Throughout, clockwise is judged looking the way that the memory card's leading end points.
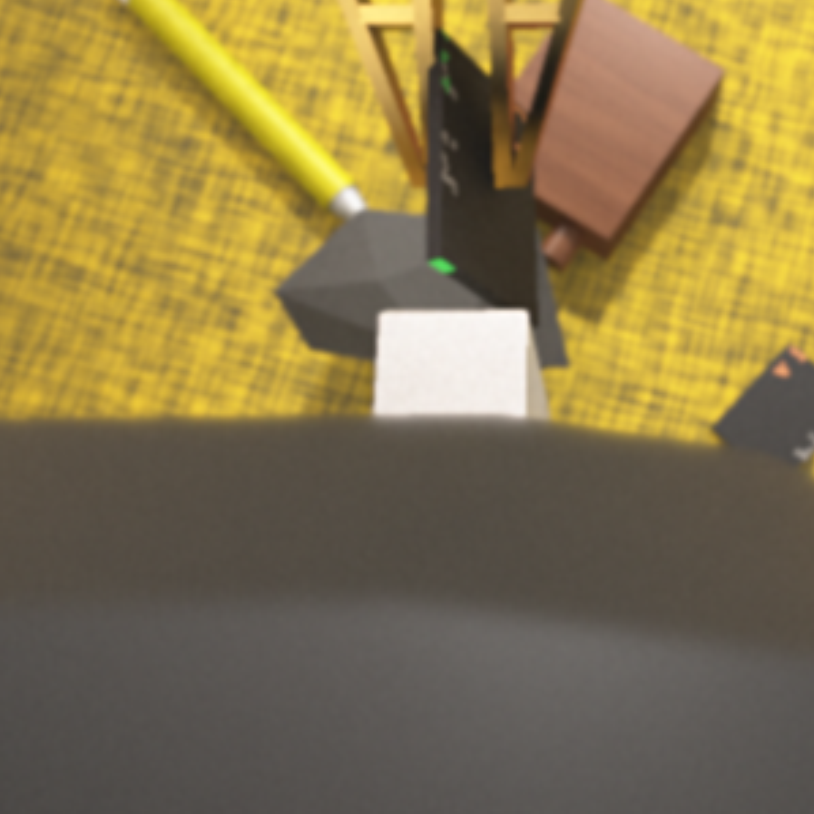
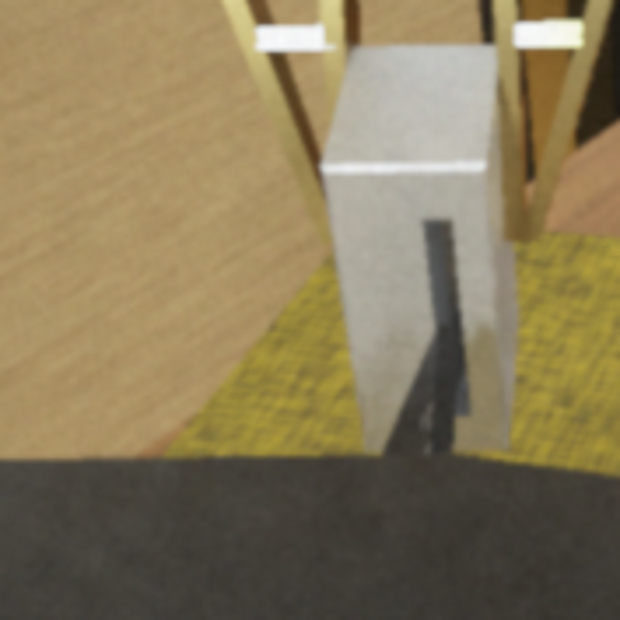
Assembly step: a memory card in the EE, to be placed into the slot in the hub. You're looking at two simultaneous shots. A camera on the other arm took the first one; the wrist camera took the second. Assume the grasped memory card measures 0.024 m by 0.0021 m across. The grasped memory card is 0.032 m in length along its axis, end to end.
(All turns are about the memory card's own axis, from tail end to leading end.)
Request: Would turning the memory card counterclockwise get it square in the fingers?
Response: Yes
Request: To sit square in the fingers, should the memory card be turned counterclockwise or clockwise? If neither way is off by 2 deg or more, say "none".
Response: Counterclockwise
